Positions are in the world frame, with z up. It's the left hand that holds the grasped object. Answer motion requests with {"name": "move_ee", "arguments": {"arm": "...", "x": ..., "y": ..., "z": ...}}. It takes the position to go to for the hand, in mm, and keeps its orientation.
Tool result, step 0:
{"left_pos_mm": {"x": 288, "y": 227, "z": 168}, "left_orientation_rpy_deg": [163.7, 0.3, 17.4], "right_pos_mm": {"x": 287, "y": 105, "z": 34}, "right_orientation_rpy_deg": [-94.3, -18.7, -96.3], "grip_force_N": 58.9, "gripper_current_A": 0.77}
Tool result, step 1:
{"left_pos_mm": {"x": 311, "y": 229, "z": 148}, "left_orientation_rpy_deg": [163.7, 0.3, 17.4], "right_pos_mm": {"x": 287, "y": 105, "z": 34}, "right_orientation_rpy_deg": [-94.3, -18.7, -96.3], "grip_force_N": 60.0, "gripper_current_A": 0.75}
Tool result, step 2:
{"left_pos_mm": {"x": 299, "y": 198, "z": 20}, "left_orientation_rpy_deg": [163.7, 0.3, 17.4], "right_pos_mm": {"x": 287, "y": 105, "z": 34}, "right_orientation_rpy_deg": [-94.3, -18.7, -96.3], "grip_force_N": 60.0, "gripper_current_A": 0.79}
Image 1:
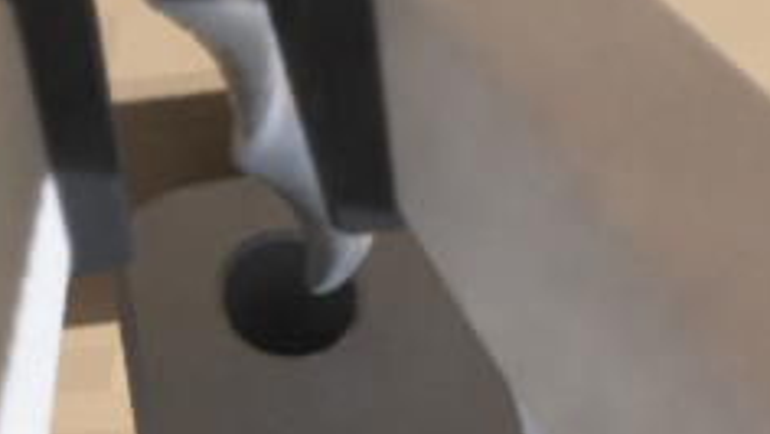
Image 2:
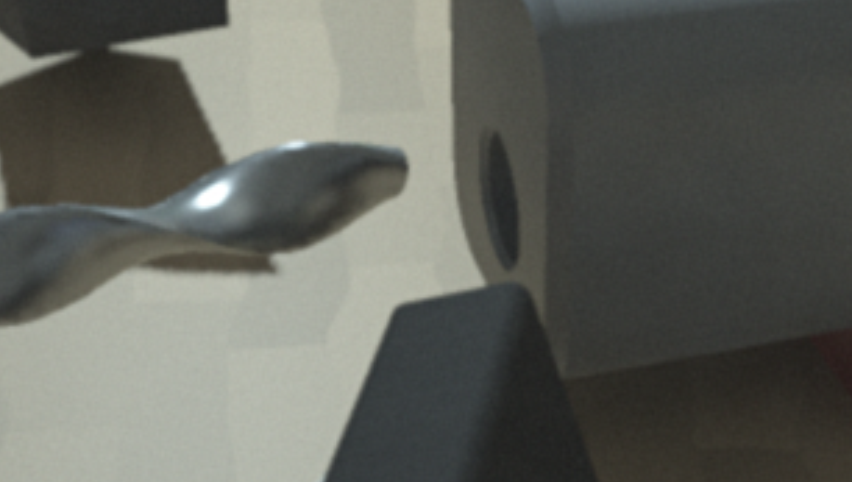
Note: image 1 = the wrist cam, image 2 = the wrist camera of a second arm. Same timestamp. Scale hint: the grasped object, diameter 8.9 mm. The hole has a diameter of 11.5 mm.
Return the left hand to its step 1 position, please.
{"name": "move_ee", "arguments": {"arm": "left", "x": 311, "y": 229, "z": 148}}

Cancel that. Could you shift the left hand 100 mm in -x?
{"name": "move_ee", "arguments": {"arm": "left", "x": 199, "y": 198, "z": 20}}
